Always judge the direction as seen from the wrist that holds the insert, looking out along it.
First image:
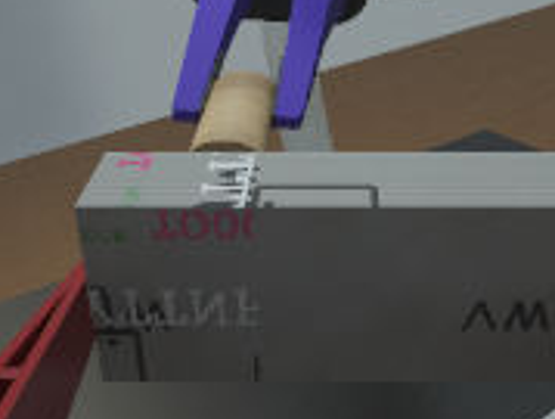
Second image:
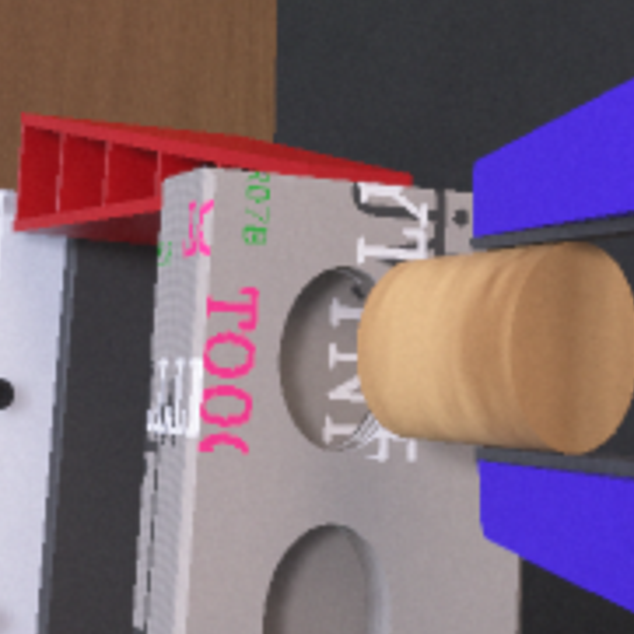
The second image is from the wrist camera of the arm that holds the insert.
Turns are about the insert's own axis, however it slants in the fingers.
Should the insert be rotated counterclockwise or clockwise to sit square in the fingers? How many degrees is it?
4.4 degrees counterclockwise
